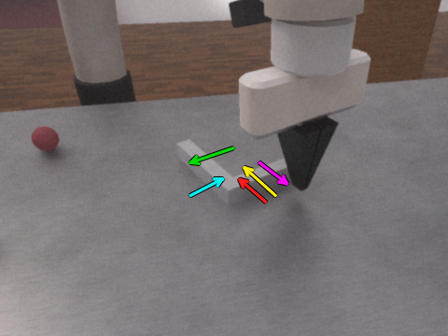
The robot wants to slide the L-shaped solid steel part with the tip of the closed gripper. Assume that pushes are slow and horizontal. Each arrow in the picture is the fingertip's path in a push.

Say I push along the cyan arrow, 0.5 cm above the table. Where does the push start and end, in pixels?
From (190, 195) to (222, 179)

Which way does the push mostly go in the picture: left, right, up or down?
right

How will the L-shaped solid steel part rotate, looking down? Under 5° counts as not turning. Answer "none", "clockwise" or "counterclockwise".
none
